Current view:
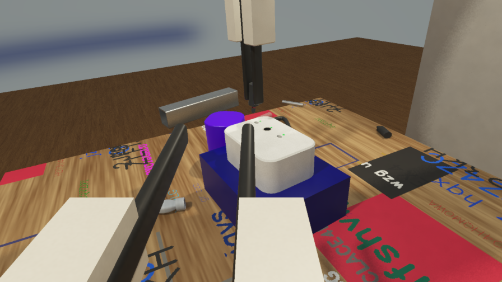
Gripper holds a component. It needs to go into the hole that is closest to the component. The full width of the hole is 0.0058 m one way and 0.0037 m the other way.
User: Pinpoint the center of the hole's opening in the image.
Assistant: (256, 122)
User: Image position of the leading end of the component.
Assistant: (253, 112)
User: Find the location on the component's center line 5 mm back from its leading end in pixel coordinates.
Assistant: (253, 107)
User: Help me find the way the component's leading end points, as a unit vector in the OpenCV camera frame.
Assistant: [-0.03, 0.89, 0.46]
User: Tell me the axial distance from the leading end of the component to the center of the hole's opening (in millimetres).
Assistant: 9.8 mm
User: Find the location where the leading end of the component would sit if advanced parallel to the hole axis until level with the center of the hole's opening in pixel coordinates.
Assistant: (253, 121)
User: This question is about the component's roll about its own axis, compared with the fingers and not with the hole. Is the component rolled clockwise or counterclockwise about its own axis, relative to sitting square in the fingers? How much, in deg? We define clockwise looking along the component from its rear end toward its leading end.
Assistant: Hard to tell from this view: probably between 75.0° clockwise and 7.0° counterclockwise. A closer look or another angle would help.
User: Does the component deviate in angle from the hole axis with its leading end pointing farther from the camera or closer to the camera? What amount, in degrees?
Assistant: Hard to tell from this view: somewhere between 6.0° closer and 40.0° farther. A closer look or another angle would help.
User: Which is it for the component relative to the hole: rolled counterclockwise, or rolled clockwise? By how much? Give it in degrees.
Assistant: Hard to tell from this view: somewhere between 43.0° clockwise and 39.0° counterclockwise. A closer look or another angle would help.
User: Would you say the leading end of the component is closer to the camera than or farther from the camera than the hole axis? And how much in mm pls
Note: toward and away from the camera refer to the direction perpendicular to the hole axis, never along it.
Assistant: Can't tell exactly from this view: probably between 5.0 mm closer and 6.0 mm farther. I'd look again from closer, or from another side.
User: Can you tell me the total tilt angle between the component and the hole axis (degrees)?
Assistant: 5.4°
